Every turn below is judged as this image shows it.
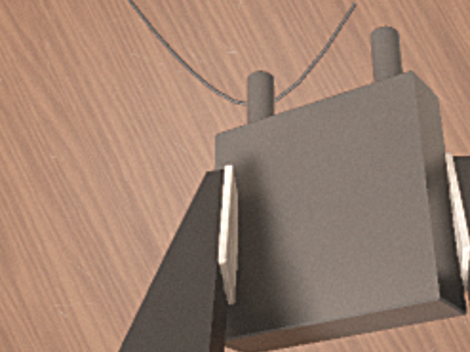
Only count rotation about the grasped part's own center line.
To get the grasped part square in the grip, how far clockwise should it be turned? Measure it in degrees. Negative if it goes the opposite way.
28
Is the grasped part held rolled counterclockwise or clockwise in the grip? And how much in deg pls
counterclockwise, 28°
